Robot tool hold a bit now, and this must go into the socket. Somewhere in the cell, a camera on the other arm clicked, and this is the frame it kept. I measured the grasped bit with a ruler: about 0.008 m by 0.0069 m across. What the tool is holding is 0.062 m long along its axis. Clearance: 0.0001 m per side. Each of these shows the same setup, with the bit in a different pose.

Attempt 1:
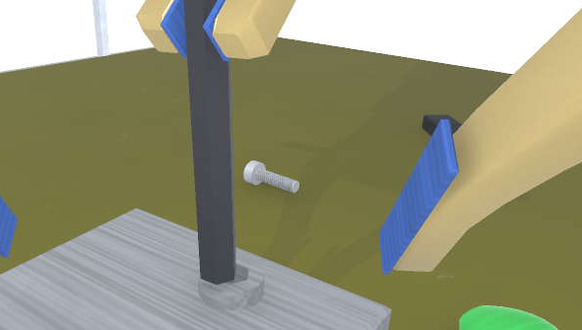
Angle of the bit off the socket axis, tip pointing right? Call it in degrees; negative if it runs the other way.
2.6
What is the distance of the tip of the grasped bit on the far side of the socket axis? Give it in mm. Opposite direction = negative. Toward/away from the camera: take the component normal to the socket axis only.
-4
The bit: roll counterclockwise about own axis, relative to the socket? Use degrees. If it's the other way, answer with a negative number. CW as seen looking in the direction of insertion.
1.0
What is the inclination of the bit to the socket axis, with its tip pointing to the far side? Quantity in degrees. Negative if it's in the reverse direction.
-1.7
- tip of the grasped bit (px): [218, 275]
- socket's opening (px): [231, 273]
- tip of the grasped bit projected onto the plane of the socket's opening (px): [218, 283]
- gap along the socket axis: 2 mm

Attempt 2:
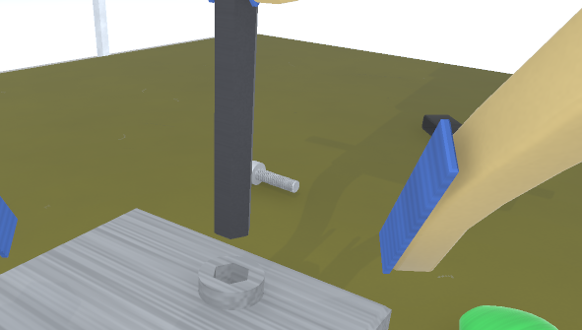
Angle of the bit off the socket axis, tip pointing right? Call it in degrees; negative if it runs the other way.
0.0
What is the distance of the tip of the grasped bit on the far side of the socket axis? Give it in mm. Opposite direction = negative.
0
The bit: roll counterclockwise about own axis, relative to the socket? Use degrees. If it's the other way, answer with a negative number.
0.0
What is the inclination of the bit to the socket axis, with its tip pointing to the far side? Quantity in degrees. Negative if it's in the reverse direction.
0.0
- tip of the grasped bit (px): [232, 231]
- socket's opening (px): [231, 273]
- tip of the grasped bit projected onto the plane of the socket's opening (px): [231, 273]
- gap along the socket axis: 10 mm

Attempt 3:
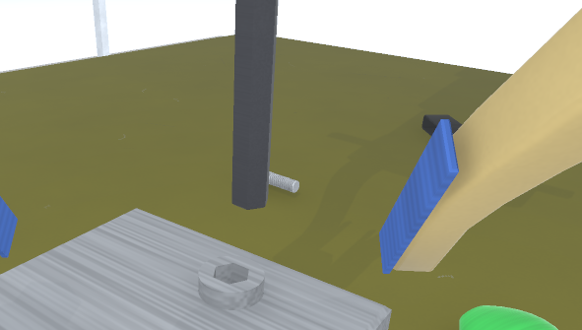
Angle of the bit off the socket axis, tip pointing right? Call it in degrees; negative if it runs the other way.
0.0
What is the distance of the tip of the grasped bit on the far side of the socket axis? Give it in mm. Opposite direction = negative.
4
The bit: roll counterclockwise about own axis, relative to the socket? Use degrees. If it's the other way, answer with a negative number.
-4.2
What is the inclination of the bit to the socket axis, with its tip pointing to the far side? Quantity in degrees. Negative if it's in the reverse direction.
0.0
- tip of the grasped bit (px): [249, 202]
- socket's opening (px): [231, 273]
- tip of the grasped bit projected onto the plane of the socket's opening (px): [247, 263]
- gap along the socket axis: 15 mm
